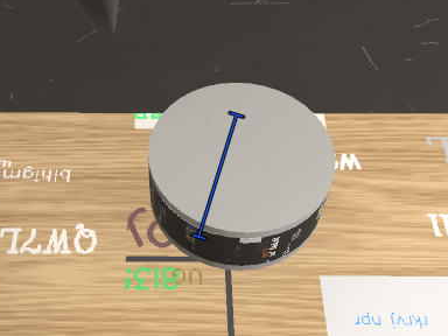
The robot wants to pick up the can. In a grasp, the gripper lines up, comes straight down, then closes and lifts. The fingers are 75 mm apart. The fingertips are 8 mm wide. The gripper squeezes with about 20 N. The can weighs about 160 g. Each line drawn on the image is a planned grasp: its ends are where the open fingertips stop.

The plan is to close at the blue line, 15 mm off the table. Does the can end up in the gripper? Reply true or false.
false
